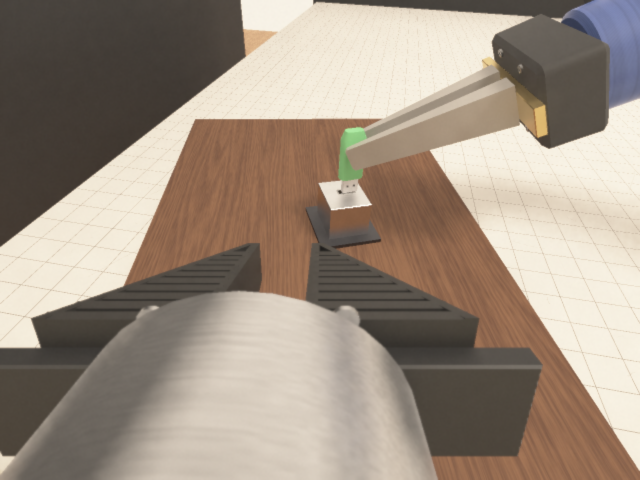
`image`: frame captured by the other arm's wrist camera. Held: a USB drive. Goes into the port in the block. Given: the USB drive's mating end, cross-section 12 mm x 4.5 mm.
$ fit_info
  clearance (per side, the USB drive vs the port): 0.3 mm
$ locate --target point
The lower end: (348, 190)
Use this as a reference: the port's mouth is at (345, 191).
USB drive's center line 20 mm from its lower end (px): (351, 167)
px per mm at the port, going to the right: 1.3
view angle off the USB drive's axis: 58 degrees
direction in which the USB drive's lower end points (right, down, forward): [-0.03, 0.77, 0.64]
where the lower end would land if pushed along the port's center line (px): (348, 194)
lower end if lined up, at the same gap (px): (346, 187)

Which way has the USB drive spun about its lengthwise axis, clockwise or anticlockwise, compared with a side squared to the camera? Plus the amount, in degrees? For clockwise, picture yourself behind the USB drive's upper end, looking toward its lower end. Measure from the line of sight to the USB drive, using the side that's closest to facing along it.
Can't tell exactly from this view: somewhere between 9 degrees anticlockwise and 38 degrees anticlockwise. I'd look again from closer, or from another side.

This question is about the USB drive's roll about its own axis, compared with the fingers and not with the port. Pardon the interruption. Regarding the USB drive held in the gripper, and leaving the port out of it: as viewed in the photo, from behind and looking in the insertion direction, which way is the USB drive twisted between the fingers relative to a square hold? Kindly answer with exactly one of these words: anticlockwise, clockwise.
anticlockwise

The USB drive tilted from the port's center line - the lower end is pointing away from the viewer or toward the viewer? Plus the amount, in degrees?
0 degrees

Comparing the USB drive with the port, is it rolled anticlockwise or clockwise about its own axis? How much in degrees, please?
Unclear from this view: probably between 10 degrees clockwise and 18 degrees anticlockwise. I'd look again from closer, or from another side.

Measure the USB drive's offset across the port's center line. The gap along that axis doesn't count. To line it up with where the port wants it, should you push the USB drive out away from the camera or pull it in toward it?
Push out

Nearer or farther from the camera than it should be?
nearer
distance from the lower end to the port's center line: 4 mm
